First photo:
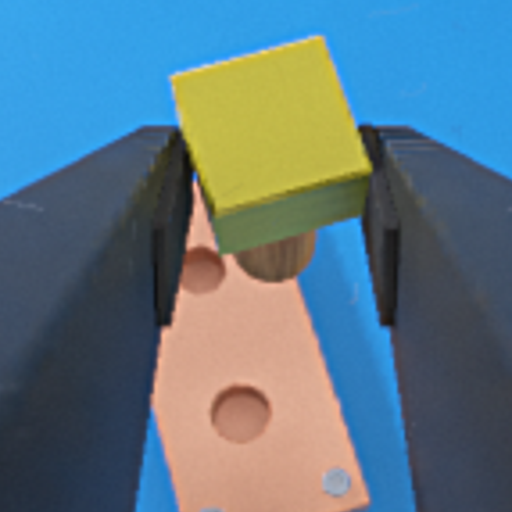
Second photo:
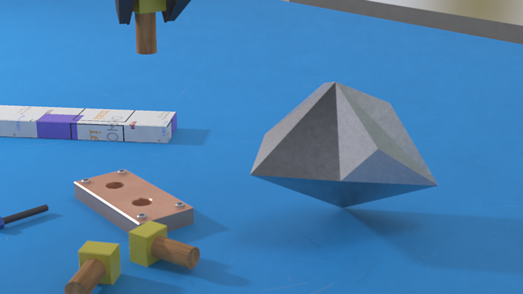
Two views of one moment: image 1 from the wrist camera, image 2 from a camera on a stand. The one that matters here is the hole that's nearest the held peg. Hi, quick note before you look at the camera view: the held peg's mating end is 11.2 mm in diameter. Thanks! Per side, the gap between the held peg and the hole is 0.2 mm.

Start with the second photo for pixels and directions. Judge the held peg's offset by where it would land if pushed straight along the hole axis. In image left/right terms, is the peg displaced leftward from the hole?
No
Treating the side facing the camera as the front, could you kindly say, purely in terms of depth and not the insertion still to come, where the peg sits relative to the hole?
Behind it
